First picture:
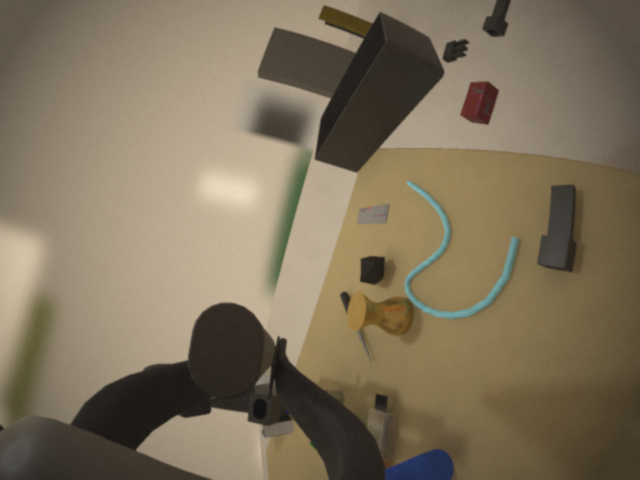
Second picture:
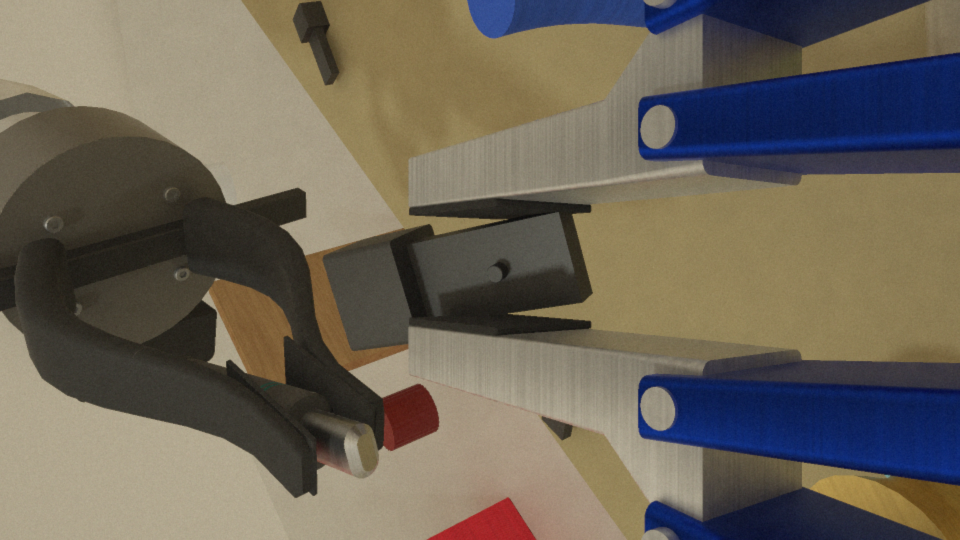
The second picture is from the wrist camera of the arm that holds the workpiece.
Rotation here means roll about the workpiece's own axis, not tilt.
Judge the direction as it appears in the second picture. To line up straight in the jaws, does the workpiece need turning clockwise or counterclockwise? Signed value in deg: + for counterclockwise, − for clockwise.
-15.6
